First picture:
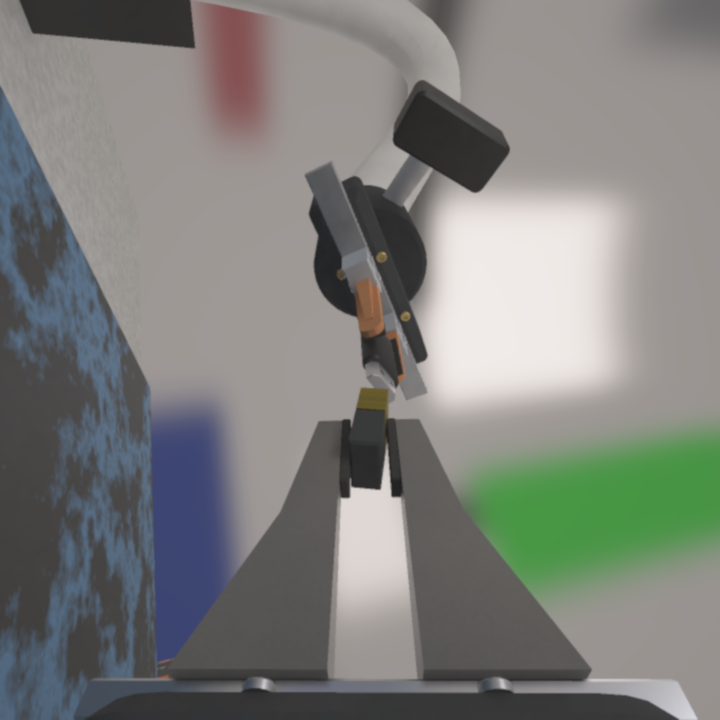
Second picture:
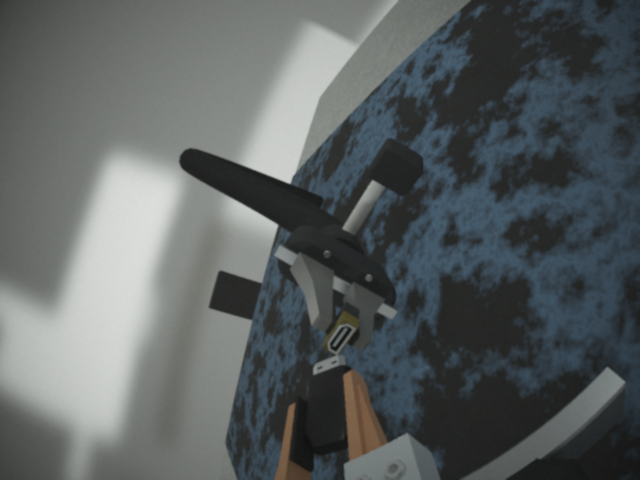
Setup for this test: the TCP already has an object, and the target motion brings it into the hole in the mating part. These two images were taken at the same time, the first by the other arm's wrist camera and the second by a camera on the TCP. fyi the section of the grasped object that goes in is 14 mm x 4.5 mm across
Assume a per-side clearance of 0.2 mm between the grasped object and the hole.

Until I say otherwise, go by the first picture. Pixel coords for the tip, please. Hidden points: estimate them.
(382, 388)
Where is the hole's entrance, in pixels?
(374, 411)
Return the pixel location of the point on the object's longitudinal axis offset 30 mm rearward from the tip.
(377, 346)
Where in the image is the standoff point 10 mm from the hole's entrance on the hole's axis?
(378, 392)
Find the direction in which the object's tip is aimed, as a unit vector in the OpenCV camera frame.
[0.01, 0.54, -0.84]
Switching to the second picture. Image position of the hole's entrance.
(339, 338)
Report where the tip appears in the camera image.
(329, 362)
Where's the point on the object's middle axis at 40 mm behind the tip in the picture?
(331, 438)
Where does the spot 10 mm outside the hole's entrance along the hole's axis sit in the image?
(337, 348)
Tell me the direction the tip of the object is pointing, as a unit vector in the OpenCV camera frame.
[0.00, -0.23, 0.97]
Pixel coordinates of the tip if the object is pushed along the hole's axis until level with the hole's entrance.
(334, 343)
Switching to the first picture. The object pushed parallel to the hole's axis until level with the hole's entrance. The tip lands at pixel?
(377, 420)
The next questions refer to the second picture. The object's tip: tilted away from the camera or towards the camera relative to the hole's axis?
towards
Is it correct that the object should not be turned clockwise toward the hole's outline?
Yes
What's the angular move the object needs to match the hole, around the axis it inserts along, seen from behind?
33 degrees counterclockwise
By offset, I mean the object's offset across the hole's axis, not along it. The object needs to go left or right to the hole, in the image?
Right
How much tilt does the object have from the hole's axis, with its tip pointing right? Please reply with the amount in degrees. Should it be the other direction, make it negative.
-9
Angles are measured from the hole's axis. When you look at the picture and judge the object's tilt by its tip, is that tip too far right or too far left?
The tip is too far left.
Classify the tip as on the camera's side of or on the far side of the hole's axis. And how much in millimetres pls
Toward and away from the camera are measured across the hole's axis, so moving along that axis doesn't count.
far side, 3.3 mm
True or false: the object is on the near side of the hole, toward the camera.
False
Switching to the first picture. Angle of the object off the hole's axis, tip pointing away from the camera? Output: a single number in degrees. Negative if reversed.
-2
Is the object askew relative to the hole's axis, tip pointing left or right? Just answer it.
right
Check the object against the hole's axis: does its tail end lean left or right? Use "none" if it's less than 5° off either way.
left
